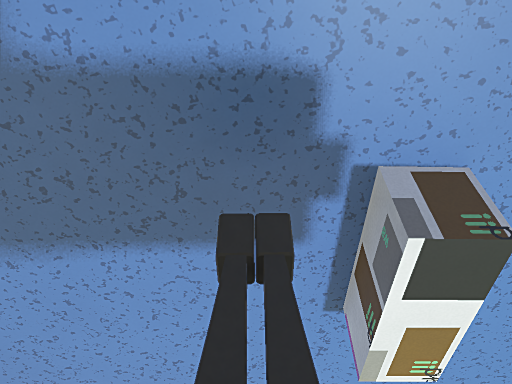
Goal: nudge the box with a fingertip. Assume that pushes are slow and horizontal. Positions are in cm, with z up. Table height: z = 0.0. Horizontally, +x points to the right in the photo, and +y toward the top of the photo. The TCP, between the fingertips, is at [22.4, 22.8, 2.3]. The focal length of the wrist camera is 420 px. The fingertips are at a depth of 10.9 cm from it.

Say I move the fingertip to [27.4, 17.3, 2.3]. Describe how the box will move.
It slides, and turns counterclockwise by about 25° (seen from above).

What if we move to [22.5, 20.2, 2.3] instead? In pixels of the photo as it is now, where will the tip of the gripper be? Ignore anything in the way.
[257, 292]
